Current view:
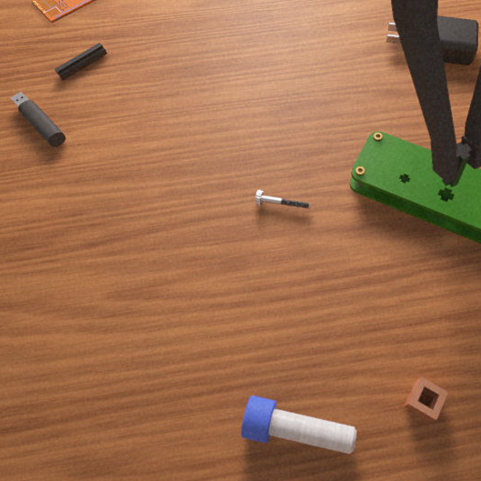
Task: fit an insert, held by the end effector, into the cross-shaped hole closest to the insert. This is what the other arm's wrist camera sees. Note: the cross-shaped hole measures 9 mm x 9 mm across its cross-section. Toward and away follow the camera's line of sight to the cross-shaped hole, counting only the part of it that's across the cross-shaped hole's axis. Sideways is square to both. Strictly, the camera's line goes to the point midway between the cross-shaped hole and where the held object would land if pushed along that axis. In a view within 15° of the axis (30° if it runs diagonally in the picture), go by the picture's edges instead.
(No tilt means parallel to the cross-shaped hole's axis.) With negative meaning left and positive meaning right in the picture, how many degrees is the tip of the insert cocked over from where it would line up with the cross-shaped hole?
2.0°
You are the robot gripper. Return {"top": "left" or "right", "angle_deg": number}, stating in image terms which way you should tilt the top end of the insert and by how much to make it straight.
{"top": "right", "angle_deg": 2.0}
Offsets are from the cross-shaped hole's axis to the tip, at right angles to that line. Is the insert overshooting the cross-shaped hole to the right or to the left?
left
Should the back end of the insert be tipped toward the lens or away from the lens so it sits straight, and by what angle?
Away from the lens, 11.9°
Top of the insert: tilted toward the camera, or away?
Toward
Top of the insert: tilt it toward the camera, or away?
Away
